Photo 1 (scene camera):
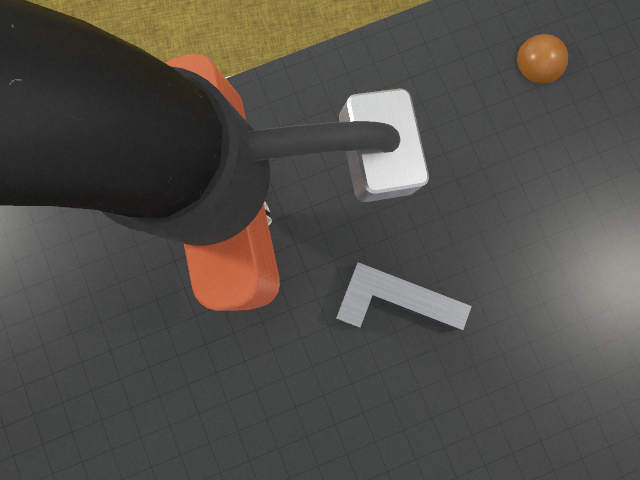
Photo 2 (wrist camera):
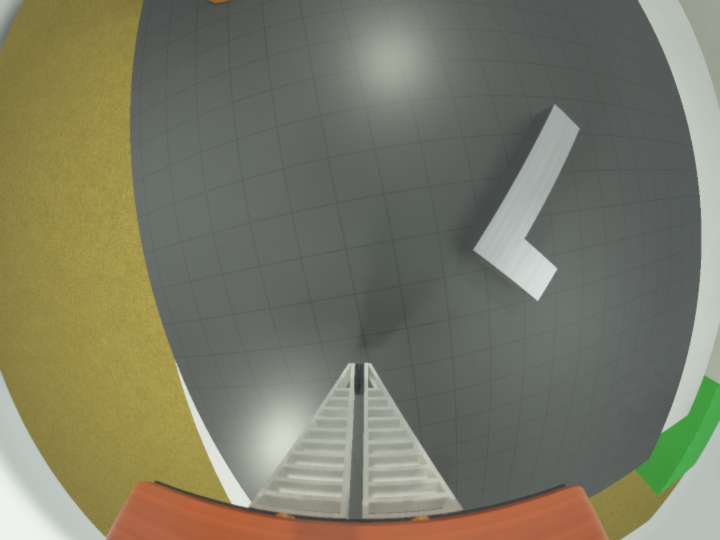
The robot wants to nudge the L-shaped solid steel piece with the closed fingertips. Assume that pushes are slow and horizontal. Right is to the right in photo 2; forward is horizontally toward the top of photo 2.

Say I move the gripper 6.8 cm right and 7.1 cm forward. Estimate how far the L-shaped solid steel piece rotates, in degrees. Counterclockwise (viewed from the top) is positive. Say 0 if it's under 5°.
0

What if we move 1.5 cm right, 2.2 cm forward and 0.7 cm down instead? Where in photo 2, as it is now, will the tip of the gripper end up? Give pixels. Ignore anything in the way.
(391, 323)
